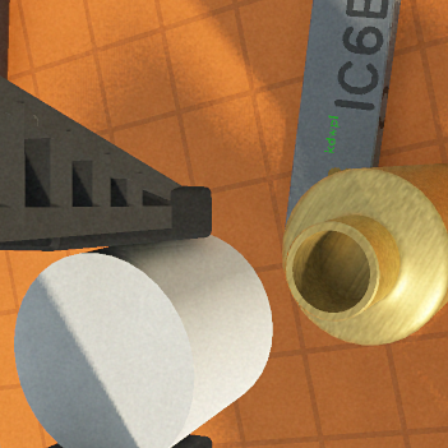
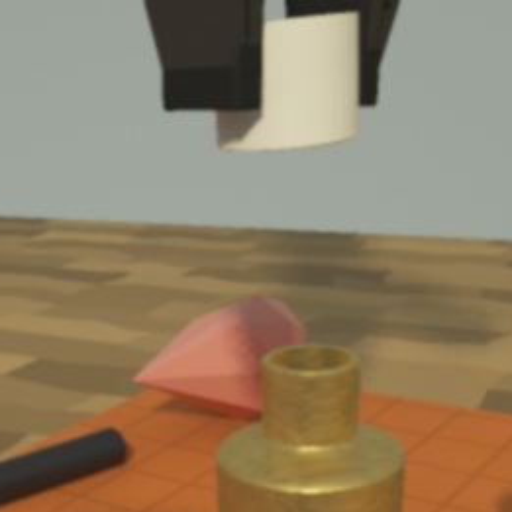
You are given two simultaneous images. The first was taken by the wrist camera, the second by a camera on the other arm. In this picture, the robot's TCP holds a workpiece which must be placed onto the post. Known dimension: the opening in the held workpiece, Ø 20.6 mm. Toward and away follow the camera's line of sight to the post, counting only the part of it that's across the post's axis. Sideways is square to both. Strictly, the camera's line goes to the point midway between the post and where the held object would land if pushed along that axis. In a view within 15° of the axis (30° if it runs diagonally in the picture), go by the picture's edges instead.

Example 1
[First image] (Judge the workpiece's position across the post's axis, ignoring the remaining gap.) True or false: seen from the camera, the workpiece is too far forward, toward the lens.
False

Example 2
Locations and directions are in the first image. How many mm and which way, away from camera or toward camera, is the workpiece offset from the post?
5.5 mm away from the camera.

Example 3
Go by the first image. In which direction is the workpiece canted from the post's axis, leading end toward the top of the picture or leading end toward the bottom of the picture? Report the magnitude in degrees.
Up, 1°
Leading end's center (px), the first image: (192, 318)
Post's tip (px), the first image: (330, 271)
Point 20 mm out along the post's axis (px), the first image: (287, 290)
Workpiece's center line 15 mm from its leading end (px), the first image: (124, 350)
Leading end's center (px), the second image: (286, 141)
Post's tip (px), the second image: (310, 358)
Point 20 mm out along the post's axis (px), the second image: (312, 254)
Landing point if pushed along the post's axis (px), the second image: (286, 353)
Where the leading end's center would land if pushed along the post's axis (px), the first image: (302, 273)
